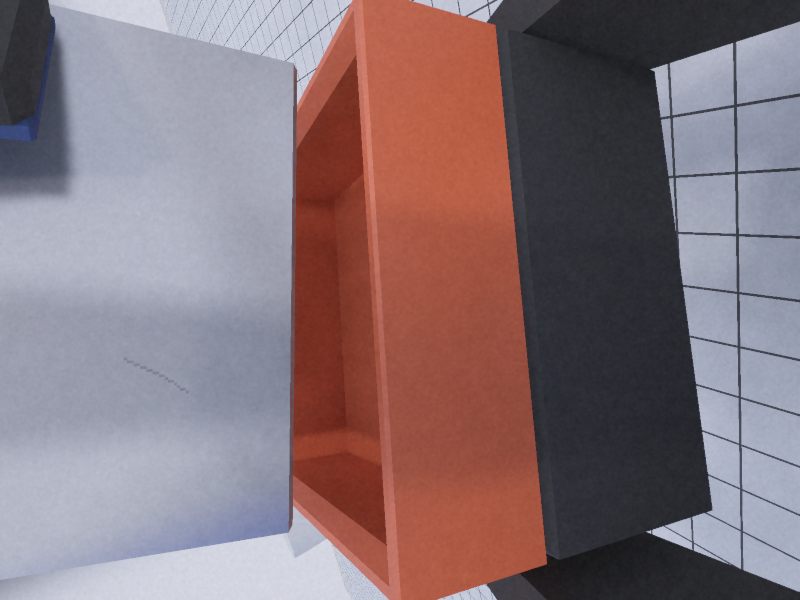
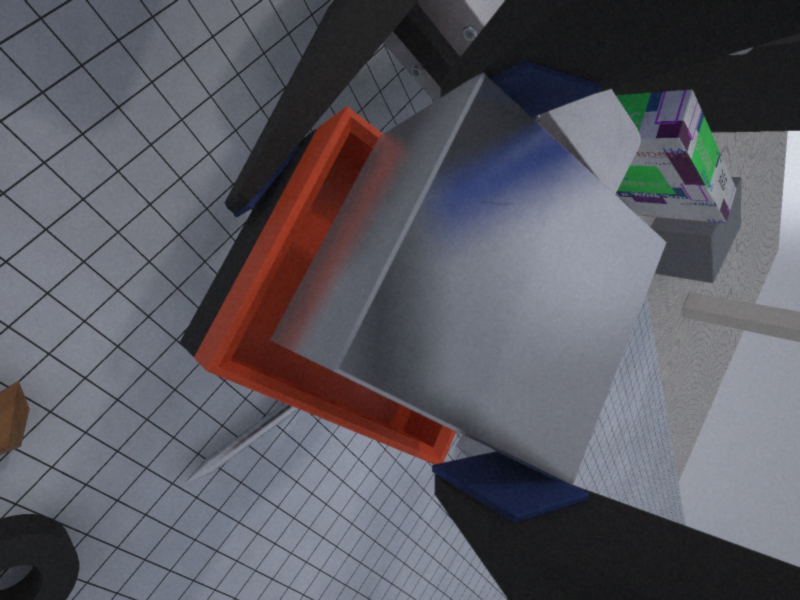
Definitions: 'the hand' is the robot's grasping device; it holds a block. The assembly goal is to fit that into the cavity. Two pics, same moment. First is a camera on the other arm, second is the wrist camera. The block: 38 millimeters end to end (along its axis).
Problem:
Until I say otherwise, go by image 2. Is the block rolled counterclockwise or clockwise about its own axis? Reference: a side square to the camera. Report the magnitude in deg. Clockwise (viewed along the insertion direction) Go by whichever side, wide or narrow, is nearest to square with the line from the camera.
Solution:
Clockwise, 26.9 degrees
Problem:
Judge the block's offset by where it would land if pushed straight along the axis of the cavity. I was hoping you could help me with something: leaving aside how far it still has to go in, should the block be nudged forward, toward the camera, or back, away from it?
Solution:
forward
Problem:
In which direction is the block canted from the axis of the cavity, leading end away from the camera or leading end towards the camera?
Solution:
Away
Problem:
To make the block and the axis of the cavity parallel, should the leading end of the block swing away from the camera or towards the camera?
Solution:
Towards
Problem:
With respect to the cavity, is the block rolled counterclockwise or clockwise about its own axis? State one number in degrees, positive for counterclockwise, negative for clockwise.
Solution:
-1.0
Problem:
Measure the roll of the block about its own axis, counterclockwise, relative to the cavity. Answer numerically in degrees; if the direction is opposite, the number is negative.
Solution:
-1.0
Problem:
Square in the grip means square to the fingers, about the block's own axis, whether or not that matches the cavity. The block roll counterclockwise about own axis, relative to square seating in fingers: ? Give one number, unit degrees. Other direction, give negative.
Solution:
-28.6
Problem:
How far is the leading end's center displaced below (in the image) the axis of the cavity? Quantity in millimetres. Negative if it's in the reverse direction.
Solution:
-2.5
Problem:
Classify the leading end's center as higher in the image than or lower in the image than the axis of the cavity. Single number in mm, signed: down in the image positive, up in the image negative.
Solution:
-2.5
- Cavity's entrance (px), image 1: (296, 311)
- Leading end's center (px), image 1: (256, 308)
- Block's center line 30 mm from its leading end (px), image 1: (3, 300)
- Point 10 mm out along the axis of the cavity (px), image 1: (230, 312)
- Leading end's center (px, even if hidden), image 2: (416, 290)
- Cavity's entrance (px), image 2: (398, 300)
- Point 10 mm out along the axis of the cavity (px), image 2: (421, 302)
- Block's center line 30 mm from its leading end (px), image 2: (500, 293)
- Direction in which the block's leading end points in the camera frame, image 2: [-0.45, -0.03, 0.89]
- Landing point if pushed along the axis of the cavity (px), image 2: (402, 289)
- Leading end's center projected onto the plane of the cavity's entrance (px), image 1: (300, 307)
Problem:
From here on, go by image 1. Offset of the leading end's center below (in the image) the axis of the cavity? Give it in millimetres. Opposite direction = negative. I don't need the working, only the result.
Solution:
-0.6
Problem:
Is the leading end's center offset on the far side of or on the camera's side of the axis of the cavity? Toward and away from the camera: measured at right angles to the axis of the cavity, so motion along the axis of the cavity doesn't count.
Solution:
Camera's side
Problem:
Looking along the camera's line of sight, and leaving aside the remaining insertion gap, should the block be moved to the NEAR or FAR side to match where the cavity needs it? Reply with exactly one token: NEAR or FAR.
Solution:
FAR
